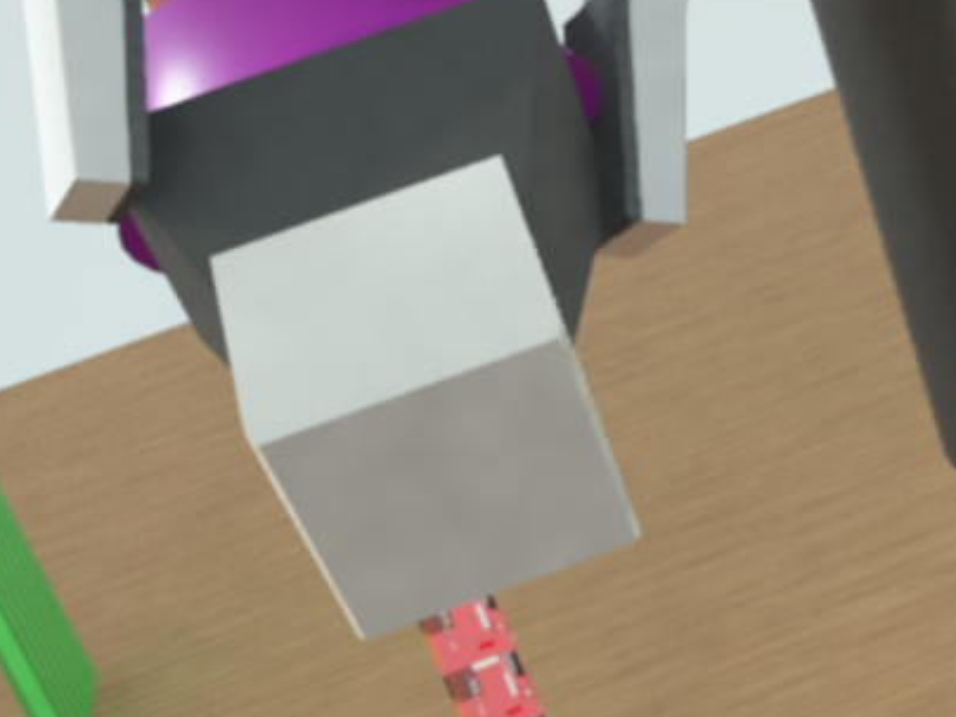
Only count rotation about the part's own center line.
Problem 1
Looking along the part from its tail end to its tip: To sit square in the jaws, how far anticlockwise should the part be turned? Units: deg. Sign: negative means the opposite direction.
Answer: 31
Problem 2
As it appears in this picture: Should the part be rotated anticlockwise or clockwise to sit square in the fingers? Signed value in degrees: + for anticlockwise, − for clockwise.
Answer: -31
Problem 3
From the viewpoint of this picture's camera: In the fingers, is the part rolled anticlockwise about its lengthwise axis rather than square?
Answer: Yes
